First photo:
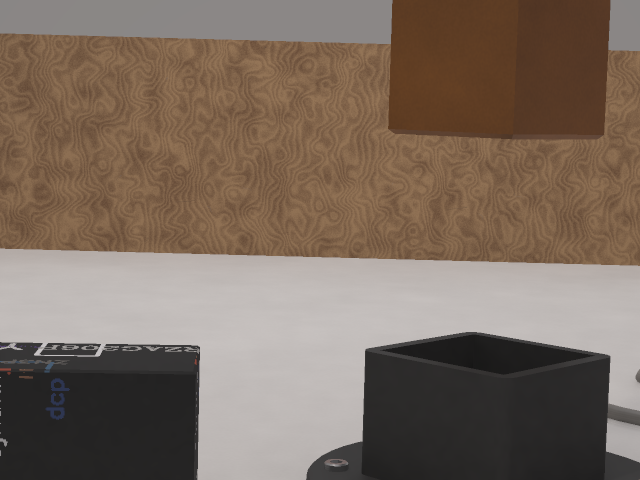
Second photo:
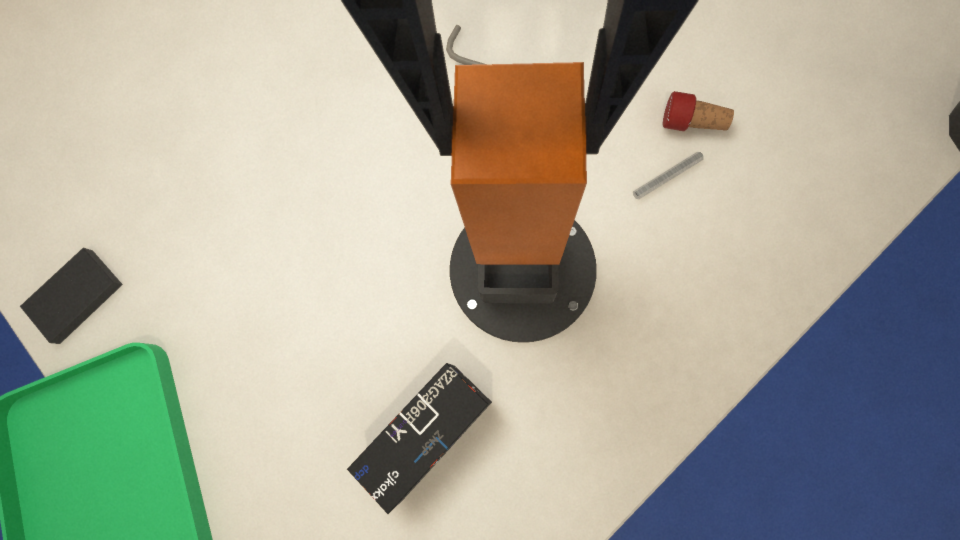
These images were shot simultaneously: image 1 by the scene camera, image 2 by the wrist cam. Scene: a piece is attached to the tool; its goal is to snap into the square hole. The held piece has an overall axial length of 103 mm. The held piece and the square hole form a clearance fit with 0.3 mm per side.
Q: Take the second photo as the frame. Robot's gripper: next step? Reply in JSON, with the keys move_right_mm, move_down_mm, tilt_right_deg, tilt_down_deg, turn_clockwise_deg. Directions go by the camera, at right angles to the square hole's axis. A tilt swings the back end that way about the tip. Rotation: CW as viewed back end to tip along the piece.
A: {"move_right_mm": 0.2, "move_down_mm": 0.0, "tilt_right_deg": 0, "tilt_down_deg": 0, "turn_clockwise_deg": 0}
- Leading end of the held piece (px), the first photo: (496, 136)
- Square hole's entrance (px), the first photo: (487, 352)
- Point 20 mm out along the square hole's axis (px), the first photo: (490, 278)
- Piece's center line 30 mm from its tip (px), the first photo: (500, 20)
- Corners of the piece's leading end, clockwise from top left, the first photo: (394, 133), (482, 134), (597, 139), (511, 139)
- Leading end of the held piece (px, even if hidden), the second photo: (517, 225)
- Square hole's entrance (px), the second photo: (518, 255)
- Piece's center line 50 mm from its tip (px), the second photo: (518, 187)
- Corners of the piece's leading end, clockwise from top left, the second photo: (481, 190), (555, 190), (556, 262), (479, 262)
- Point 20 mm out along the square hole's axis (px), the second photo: (518, 246)
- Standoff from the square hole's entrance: 57.4 mm
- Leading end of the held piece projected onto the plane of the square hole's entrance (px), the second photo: (517, 255)
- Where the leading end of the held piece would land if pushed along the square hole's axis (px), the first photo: (487, 352)
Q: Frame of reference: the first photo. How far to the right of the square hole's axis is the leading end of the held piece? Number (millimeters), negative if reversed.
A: -0.2
